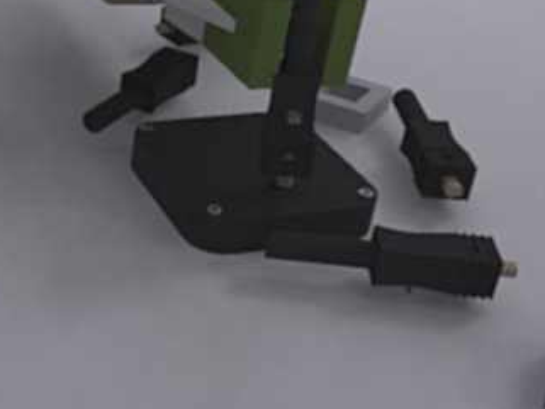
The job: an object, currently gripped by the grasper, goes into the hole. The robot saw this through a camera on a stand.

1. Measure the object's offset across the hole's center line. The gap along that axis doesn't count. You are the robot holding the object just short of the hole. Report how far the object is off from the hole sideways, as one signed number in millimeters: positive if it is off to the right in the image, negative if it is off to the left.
+2.0 mm

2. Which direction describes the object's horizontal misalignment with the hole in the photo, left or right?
Right

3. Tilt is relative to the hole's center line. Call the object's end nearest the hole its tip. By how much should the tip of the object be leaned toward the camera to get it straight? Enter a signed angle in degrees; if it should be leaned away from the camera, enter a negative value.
3°

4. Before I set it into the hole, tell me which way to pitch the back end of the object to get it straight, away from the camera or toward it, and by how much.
Away from the camera by 3°

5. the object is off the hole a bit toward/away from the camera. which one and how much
toward, 3.8 mm

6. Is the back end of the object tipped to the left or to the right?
left

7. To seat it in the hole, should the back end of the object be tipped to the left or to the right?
right
